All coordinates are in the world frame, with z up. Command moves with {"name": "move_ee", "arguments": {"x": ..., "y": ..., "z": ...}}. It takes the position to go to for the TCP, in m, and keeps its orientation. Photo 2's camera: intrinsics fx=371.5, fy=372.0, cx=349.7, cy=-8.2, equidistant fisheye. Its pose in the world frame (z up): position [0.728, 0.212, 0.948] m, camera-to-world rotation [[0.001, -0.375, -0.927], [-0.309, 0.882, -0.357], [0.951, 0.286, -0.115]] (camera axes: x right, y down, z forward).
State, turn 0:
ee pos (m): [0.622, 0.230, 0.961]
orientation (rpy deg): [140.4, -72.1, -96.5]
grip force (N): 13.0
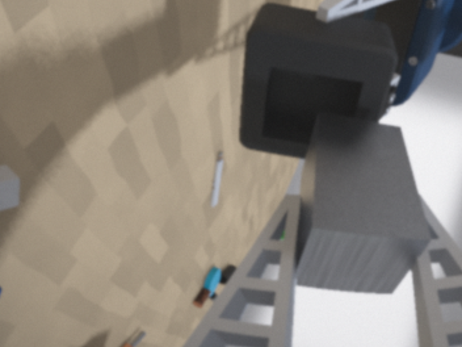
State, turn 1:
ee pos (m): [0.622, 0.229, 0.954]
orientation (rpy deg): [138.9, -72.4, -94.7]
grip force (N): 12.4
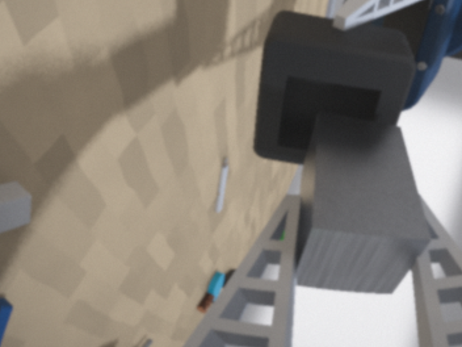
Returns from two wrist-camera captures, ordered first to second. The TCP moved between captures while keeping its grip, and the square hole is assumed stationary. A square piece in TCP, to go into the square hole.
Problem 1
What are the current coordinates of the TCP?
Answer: [0.622, 0.229, 0.954]
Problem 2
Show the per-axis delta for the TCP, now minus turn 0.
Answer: [0.000, -0.001, -0.007]
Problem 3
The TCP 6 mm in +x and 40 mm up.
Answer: {"name": "move_ee", "arguments": {"x": 0.628, "y": 0.229, "z": 0.994}}
